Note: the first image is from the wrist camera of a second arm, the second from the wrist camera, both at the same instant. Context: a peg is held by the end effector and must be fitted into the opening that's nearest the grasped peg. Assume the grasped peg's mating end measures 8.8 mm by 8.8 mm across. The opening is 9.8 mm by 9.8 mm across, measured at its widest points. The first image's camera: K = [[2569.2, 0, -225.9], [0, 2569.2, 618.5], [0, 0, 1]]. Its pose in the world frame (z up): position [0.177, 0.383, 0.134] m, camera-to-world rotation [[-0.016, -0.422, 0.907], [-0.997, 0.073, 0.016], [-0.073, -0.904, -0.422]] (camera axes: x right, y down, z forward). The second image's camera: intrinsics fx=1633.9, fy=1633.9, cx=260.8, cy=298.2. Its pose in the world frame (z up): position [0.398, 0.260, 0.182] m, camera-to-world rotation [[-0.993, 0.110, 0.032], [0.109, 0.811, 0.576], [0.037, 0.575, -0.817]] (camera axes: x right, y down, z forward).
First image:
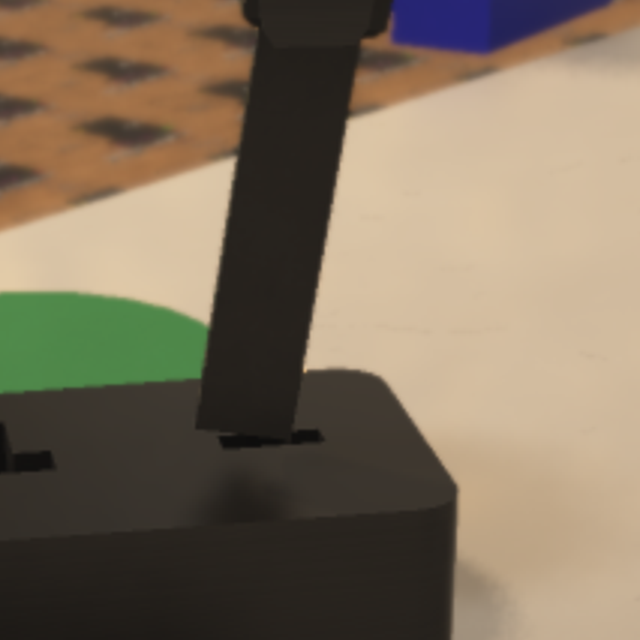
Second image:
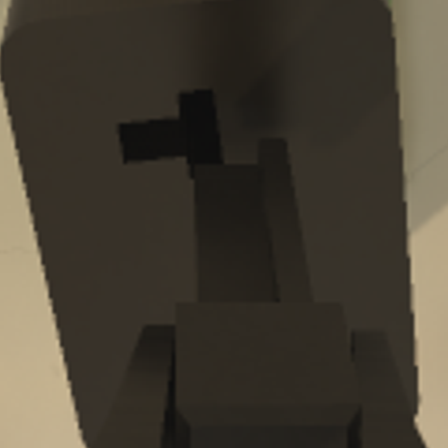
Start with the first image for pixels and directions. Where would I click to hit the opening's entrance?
(265, 427)
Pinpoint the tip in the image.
(240, 417)
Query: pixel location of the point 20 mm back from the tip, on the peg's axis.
(274, 212)
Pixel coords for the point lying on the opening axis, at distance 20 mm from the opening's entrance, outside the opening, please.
(266, 228)
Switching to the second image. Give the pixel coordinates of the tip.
(239, 181)
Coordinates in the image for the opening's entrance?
(169, 138)
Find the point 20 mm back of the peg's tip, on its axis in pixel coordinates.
(247, 270)
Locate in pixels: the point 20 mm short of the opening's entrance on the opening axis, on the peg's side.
(167, 250)
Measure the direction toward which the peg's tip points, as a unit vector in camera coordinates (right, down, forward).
[-0.05, -0.45, 0.89]
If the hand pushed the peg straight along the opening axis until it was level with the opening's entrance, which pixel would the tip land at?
(238, 162)
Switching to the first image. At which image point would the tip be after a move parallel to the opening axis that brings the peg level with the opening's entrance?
(240, 454)
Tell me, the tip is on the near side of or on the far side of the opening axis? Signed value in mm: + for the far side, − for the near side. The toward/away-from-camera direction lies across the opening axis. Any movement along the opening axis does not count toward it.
-6.9
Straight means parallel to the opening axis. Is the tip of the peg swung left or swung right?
It's swung left.
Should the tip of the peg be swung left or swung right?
It should be swung right.
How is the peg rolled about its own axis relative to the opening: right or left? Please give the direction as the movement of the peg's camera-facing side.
Left
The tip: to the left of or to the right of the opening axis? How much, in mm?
2.3 mm left
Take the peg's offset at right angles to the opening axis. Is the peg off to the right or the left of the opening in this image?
The left
